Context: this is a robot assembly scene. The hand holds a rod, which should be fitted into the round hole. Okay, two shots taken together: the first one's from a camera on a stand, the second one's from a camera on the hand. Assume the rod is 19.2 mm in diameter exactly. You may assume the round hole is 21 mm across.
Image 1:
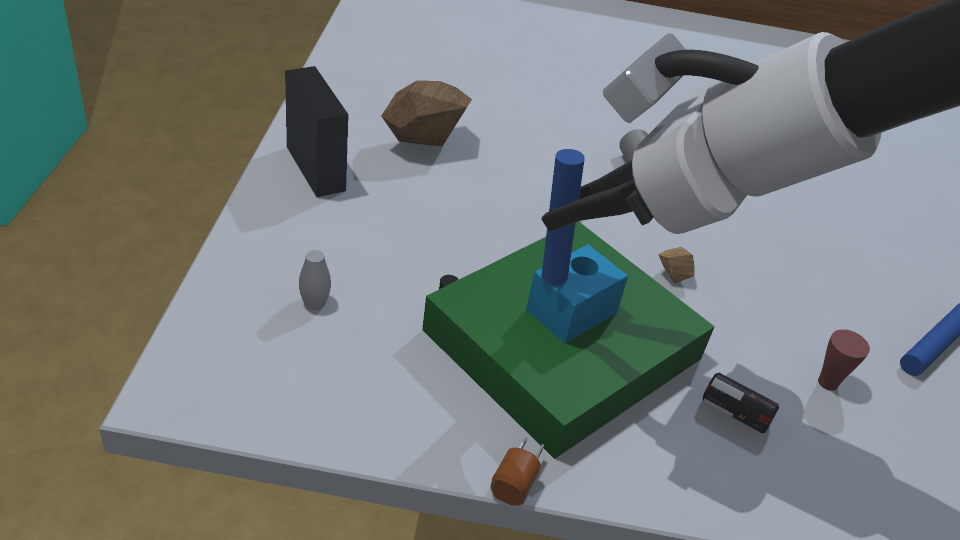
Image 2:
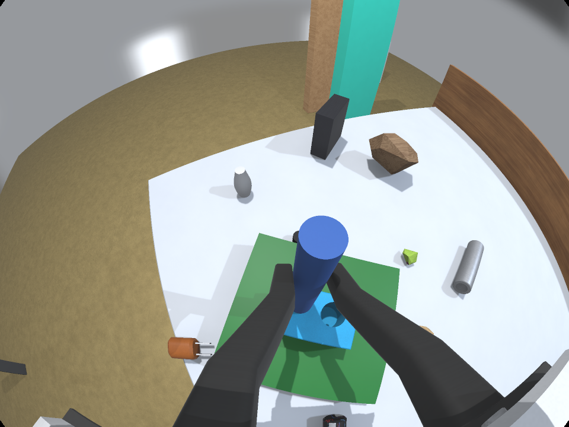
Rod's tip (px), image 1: (554, 276)
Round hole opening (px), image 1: (584, 266)
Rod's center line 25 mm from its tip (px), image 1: (558, 249)
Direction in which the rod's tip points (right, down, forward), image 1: [-0.05, 0.77, 0.63]
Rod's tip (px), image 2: (300, 301)
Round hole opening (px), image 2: (333, 314)
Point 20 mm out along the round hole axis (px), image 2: (339, 311)
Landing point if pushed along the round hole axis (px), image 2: (300, 302)
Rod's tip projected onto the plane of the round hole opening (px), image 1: (554, 278)

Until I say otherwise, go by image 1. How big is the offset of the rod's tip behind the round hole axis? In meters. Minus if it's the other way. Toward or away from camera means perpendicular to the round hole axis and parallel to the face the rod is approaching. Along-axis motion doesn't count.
-0.0214

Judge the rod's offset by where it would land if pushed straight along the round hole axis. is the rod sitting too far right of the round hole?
no

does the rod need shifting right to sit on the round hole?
yes

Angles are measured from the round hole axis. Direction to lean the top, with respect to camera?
Toward the camera.
